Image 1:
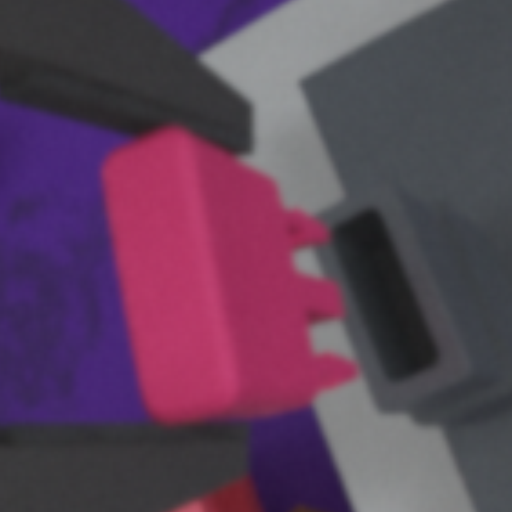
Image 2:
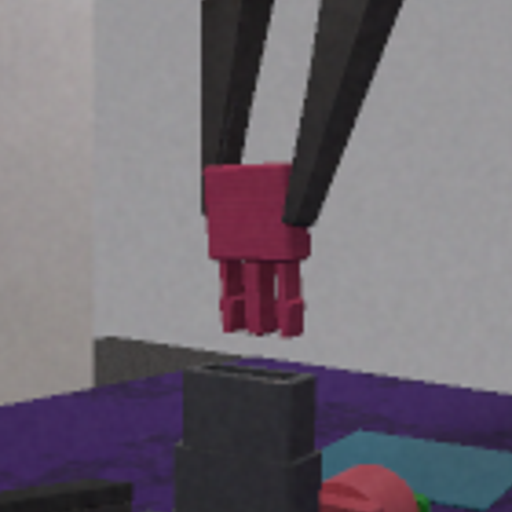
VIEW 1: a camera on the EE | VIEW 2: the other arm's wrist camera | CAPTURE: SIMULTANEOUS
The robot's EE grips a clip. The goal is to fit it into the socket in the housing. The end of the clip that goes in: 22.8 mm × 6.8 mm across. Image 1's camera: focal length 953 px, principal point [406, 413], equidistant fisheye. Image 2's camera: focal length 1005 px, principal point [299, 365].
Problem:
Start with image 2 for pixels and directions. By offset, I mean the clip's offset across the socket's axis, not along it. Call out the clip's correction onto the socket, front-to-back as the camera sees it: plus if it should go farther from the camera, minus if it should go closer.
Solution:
-5.5 mm
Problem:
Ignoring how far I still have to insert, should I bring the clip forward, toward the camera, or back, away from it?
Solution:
I should bring it forward.
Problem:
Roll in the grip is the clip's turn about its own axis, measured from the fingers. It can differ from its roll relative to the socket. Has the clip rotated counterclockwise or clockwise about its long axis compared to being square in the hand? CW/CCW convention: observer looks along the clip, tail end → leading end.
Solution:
counterclockwise
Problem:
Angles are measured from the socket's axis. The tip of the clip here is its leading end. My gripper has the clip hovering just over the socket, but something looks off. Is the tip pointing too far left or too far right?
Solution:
Too far right.
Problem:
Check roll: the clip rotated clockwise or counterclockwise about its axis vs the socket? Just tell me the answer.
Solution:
clockwise
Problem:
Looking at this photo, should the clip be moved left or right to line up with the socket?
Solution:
It should be moved left.
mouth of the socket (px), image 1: [382, 293]
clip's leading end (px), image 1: [318, 307]
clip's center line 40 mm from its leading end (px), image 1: [166, 273]
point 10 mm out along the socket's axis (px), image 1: [354, 284]
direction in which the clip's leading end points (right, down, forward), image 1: [0.26, -0.03, 0.97]
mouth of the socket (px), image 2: [249, 371]
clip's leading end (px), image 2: [262, 333]
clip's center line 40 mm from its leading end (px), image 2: [254, 168]
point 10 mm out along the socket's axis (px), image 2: [250, 331]
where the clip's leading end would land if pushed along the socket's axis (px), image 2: [261, 368]
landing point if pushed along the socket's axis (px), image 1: [344, 314]
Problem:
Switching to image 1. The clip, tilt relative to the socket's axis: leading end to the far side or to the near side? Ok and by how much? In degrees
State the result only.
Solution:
far side, 4.6 degrees
